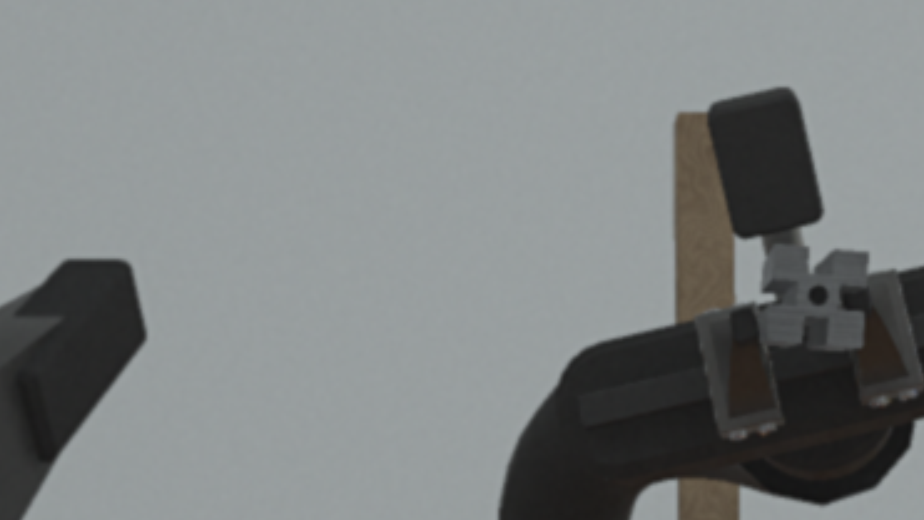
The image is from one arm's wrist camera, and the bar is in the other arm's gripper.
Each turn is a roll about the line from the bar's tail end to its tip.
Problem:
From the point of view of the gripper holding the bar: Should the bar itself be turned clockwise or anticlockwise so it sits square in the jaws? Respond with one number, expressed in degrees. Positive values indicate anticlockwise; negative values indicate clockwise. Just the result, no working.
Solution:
-17.8
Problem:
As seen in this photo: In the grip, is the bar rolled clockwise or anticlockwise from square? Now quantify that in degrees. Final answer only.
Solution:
17.8 degrees clockwise
